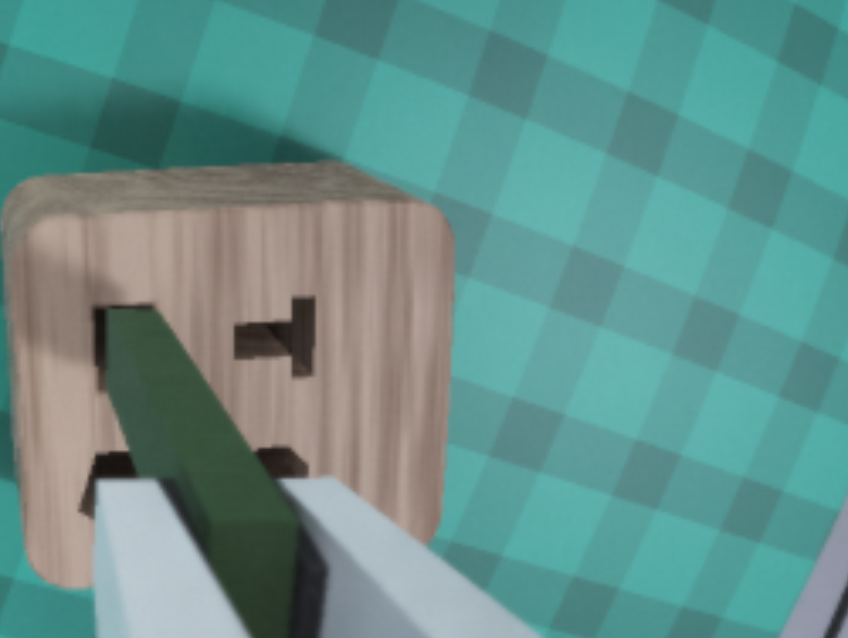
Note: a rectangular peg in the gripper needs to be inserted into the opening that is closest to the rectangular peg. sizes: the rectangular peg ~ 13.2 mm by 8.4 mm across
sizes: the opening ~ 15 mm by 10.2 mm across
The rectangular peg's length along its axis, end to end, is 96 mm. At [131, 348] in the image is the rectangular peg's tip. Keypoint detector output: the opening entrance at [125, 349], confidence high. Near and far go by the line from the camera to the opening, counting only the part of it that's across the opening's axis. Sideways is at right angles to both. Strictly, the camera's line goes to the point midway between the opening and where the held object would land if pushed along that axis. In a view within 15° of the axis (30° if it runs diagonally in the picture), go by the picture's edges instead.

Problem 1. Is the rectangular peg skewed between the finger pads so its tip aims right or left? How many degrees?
right, 1°

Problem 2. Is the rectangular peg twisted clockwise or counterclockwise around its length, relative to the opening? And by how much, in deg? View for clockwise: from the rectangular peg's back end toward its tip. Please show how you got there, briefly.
Across its tip, its midline runs from [106, 348] to [157, 349]
Matched to the opening, that would run from [106, 350] to [157, 347]
So it's rolled about 4° clockwise
So: clockwise, 4°

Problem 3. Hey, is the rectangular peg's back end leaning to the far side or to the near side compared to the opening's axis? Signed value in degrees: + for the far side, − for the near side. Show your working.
Tip at [131, 348]
50 mm back along its center line: [177, 440]
If it were straight, that would be at [182, 457]
The difference has a component of 16.7 px to the near side
At about 7.23 px/mm, that's 16.7 / 7.23 = 2.3 mm
Its back end leans asin(2.3 / 50) = 3° that way, so its tip points to the far side
So: -3

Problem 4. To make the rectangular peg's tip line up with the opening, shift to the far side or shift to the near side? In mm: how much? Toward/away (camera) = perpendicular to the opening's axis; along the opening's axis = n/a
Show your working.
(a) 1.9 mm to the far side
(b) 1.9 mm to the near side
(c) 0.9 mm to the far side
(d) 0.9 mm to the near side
Tip at [131, 348], opening at [125, 349]
Gap along the axis ≈ 7.3 mm
Pushed straight in, it lands at [126, 337]
Its miss has a component of 10.5 px to the near side
Scale that way ≈ 5.62 px/mm
Offset = 10.5 / 5.62 = 1.9 mm
So: a
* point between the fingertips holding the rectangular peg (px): [211, 520]
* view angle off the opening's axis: 18°
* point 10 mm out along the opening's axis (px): [133, 366]
